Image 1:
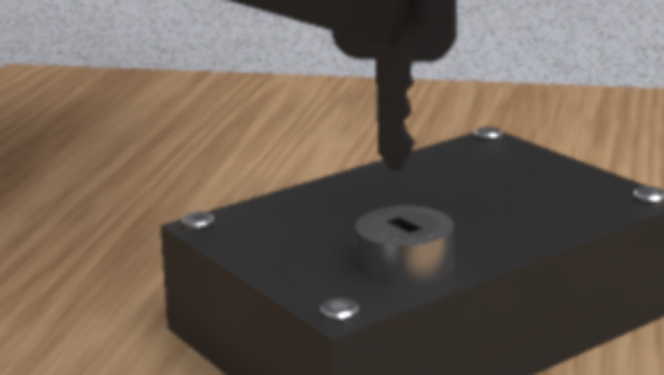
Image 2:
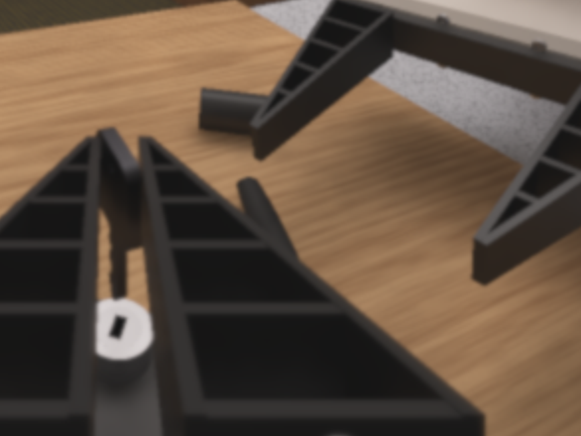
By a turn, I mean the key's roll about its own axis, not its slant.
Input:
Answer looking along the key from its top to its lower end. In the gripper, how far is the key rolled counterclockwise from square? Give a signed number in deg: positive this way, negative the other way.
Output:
19

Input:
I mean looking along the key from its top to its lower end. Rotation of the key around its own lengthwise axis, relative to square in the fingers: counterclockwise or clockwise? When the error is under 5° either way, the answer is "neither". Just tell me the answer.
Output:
Counterclockwise

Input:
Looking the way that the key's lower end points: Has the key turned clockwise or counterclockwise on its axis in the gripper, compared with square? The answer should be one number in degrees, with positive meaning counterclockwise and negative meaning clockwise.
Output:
19

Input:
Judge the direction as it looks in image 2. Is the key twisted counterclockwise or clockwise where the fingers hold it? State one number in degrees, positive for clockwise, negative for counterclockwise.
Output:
-19
